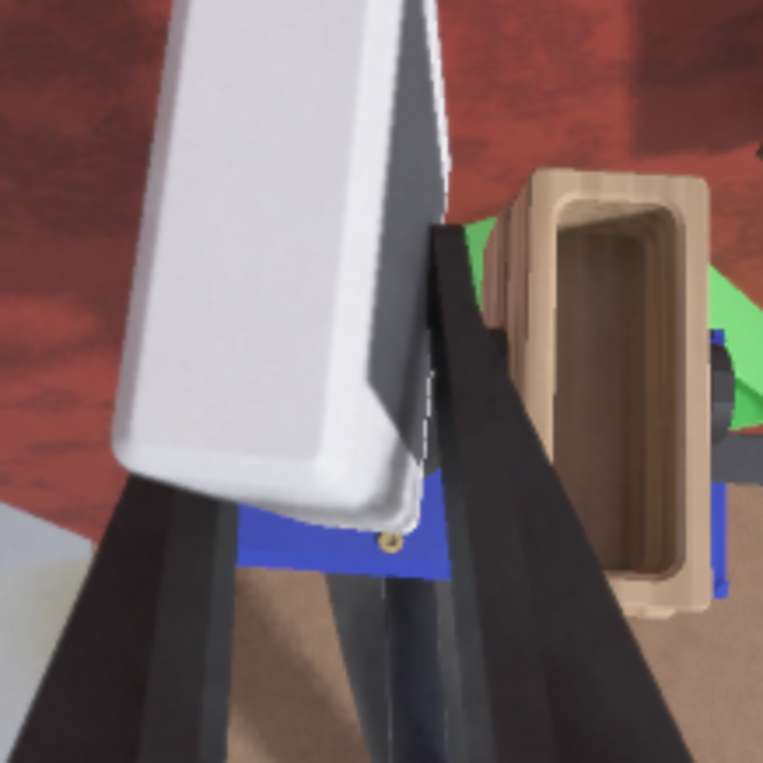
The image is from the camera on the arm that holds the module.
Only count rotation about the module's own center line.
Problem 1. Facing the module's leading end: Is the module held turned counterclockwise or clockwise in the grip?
Counterclockwise
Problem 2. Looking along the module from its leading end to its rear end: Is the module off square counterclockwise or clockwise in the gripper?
Counterclockwise
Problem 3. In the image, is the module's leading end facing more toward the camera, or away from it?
Away
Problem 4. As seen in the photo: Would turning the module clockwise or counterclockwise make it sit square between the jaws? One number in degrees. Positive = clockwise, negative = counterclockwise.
-7
